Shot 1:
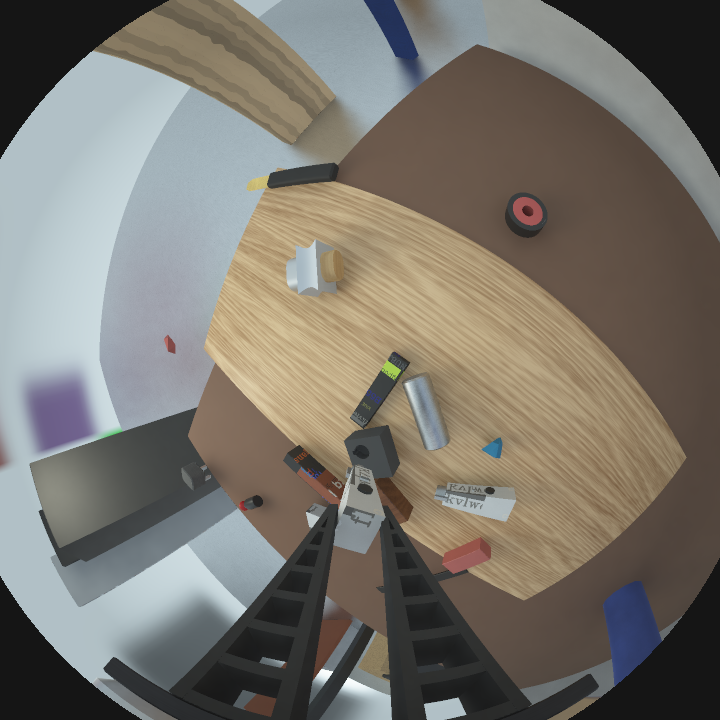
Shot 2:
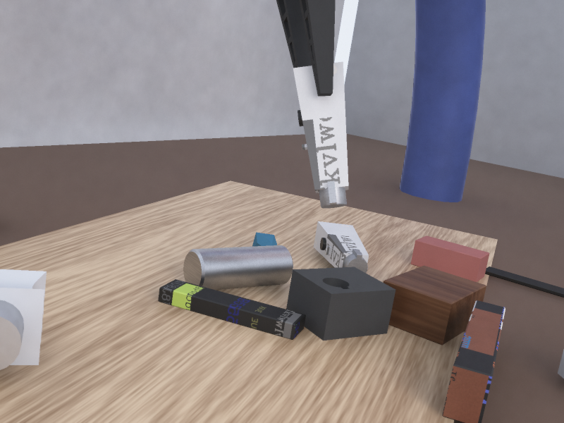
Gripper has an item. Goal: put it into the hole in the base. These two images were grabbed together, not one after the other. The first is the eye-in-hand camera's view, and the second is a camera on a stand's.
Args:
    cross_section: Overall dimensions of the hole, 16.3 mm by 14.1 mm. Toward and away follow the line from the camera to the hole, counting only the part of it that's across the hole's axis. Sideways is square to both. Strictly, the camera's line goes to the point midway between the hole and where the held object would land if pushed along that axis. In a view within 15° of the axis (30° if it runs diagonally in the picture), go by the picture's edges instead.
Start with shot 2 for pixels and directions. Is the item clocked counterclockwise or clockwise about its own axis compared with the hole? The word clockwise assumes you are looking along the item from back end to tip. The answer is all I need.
clockwise
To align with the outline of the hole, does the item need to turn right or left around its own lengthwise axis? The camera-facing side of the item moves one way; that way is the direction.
right
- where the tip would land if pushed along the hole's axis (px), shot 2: (322, 273)
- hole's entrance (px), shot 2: (336, 282)
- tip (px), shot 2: (333, 206)
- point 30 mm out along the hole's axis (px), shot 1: (346, 468)
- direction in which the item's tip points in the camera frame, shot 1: [0.03, -0.01, 1.00]
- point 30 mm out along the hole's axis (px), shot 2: (346, 226)
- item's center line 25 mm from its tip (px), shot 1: (357, 487)
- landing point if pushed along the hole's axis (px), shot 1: (375, 451)
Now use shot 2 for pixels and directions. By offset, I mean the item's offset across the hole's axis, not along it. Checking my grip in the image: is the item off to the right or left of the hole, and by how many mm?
Left, 8 mm
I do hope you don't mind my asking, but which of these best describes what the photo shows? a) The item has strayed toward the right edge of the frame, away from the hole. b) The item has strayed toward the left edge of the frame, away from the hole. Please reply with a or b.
b
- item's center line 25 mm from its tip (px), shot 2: (328, 159)
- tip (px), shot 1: (358, 472)
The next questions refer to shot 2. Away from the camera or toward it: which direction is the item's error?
Away from the camera.
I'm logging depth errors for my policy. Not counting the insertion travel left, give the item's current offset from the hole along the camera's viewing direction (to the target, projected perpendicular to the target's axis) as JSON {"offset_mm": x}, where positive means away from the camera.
{"offset_mm": 11}
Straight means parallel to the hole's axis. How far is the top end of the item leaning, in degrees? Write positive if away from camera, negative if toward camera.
+19°
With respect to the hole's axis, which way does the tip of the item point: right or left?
right
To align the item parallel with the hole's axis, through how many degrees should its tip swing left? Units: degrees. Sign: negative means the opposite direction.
16
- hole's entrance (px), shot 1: (361, 452)
